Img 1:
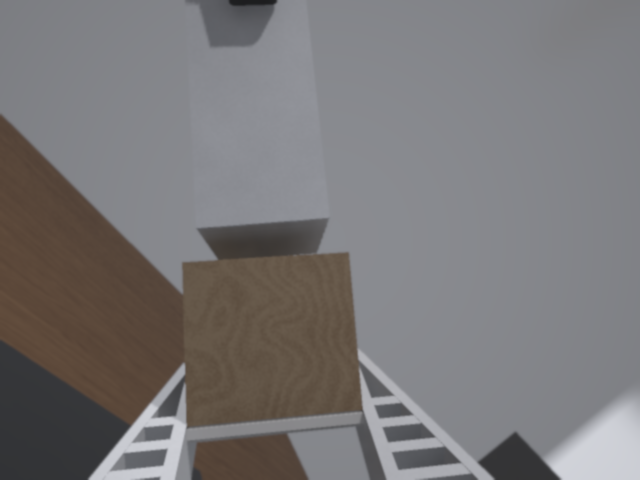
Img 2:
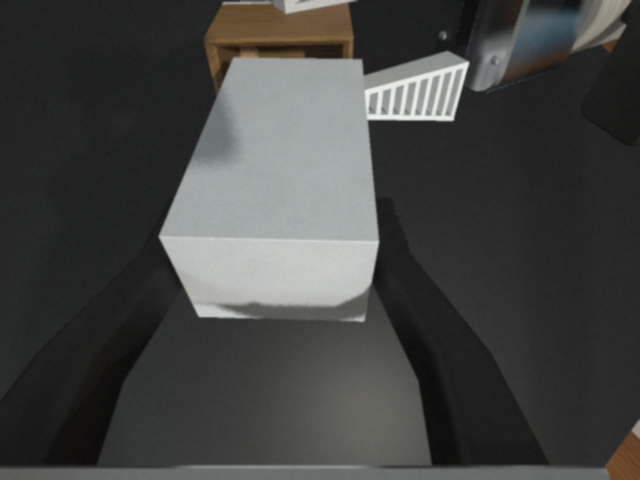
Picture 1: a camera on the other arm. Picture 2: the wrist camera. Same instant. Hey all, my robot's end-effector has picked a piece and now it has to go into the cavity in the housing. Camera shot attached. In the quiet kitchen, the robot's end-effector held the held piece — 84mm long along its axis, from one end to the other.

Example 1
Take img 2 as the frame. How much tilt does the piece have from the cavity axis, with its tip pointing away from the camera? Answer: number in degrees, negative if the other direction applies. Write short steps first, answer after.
If it were straight, the piece would be seen about 28° from end-on
It's seen about 29° from end-on
Its tail end leans 29 - 28 = 1° away from the camera, so its tip points towards the camera
Final answer: -1
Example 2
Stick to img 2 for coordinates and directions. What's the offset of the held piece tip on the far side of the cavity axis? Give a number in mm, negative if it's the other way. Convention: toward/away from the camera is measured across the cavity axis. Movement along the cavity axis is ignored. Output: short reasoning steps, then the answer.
Img 2: tip at (299, 102), cavity at (283, 93)
Img 1: tip at (266, 243), cavity at (267, 270)
Let g be the gap along the axis, d the offset away from img 2's camera, and s the offset to the right in img 2
s ≈ 6.5 mm
In img 2 it looks 1.9 mm out along the axis: 0.46 g + 0.89 d - 0.04 s = 1.9
In img 1 it looks 8.0 mm out along the axis: 0.99 g - 0.02 d + 0.13 s = 8.0
Solving: g = 7.2 mm, d = -1.3 mm
Final answer: -1.3
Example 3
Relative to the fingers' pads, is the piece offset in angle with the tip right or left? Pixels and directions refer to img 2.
right
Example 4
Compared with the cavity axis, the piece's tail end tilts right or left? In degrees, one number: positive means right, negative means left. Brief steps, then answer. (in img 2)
Tip at (299, 102)
50 mm back along its center line: (287, 189)
If it were straight, that would be at (293, 187)
The difference has a component of 4.8 px left
At about 3.42 px/mm, that's 4.8 / 3.42 = 1.4 mm
Its tail end leans asin(1.4 / 50) = 2° that way, so its tip points right
Final answer: -2
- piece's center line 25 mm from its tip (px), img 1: (260, 162)
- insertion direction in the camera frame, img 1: [0.08, 0.98, -0.18]
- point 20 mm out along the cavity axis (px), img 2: (279, 120)
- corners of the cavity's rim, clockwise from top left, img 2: (214, 48), (343, 46), (341, 131), (233, 133)
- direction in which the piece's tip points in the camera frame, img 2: [0.03, -0.76, 0.65]
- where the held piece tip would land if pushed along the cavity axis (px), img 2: (300, 93)
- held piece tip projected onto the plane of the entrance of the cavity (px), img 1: (268, 267)
